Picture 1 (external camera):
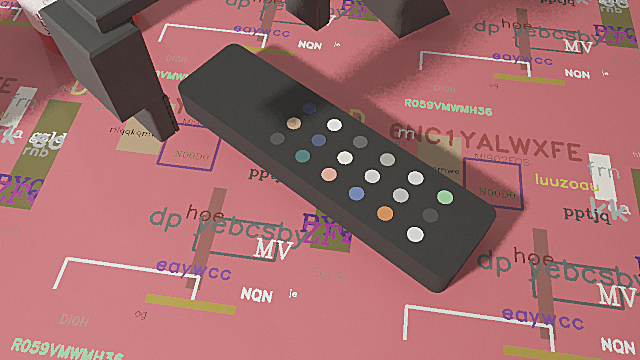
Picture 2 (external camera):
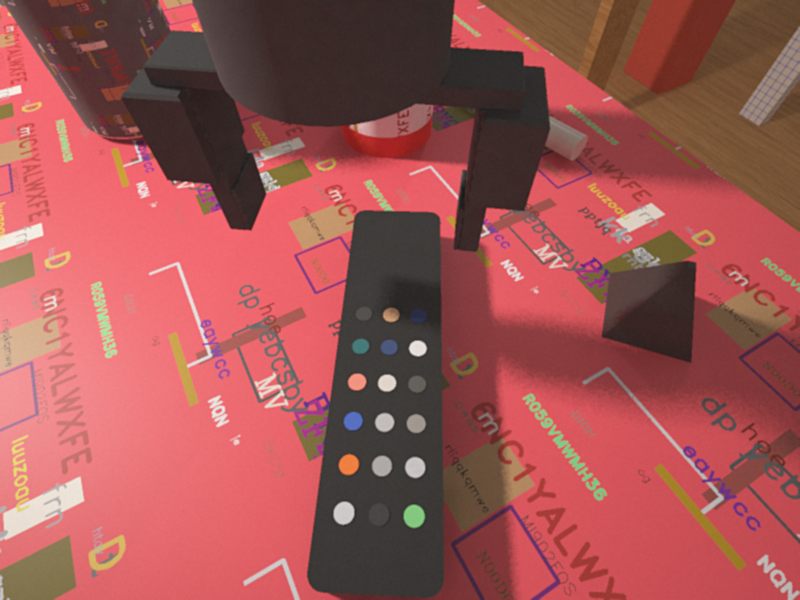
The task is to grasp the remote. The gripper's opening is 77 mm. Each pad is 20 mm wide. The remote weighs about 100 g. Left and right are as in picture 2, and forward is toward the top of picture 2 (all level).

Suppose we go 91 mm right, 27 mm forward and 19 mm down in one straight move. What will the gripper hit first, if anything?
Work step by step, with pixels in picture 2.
Path of the gripper's tip: [355, 220] to [561, 205]
Height above the table: 57 mm to 38 mm
Nothing is in the way.
Answer: Nothing
